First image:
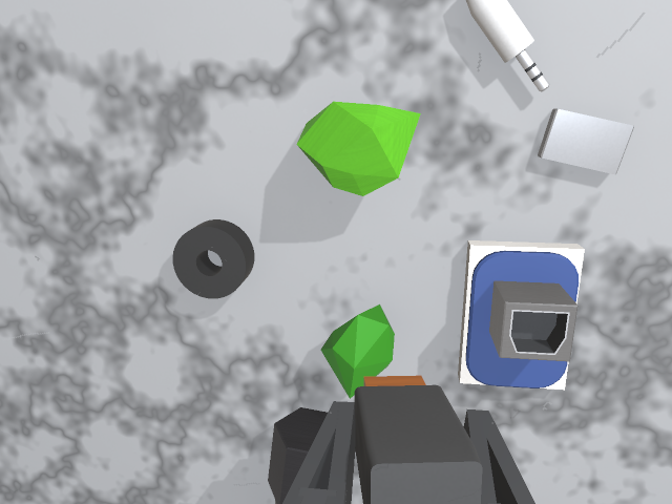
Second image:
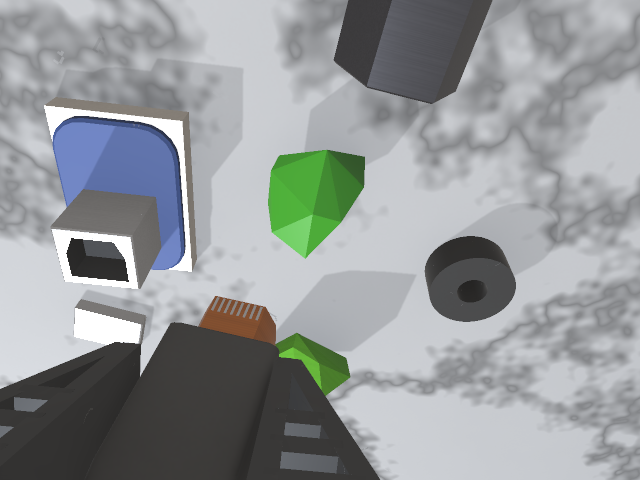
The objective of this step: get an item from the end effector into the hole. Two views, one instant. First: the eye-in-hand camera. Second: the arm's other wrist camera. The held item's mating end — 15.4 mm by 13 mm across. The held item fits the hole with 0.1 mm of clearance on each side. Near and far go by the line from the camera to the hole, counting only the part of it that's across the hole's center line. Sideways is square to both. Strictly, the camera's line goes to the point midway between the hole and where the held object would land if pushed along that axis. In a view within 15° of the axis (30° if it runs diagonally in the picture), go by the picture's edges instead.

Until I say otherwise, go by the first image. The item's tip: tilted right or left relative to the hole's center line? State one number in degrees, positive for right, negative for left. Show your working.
Tip at [392, 398]
30 mm back along its center line: [413, 462]
If it were straight, that would be at [389, 475]
The difference has a component of 26.0 px right
At about 4.66 px/mm, that's 26.0 / 4.66 = 5.6 mm
Its tail end leans asin(5.6 / 30) = 11° that way, so its tip points left
Final answer: -11
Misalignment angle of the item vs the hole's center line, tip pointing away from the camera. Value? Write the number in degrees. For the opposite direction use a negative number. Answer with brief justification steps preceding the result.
Tip at [392, 398]
30 mm back along its center line: [413, 462]
If it were straight, that would be at [389, 475]
The difference has a component of 7.4 px toward the camera
At about 4.11 px/mm, that's 7.4 / 4.11 = 1.8 mm
Its tail end leans asin(1.8 / 30) = 3° that way, so its tip points away from the camera
Final answer: 3
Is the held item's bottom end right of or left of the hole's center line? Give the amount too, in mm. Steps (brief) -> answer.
Tip at [392, 398], hole at [538, 332]
Gap along the axis ≈ 26.1 mm
Pushed straight in, it lands at [393, 353]
Its miss has a component of 145.3 px left
Scale that way ≈ 3.3 px/mm
Offset = 145.3 / 3.3 = 44.0 mm
Final answer: 44.0 mm left
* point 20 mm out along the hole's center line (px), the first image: [557, 364]
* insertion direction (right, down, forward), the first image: [0.12, -0.28, 0.95]
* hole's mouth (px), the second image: [96, 260]
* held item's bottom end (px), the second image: [241, 320]
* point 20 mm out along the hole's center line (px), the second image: [61, 312]
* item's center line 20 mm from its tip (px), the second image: [205, 403]
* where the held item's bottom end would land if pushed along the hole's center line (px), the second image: [259, 248]
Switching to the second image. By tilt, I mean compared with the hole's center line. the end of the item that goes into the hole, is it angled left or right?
right
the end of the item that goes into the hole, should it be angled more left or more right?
left
